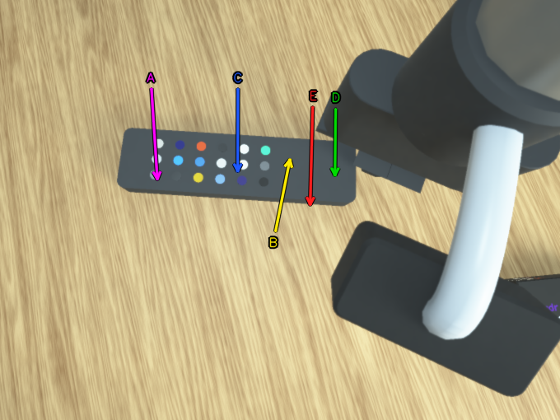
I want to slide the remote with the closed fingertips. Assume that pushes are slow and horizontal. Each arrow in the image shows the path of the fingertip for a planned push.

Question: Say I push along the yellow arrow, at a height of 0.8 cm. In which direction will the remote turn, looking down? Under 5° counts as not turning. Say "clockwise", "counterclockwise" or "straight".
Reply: counterclockwise
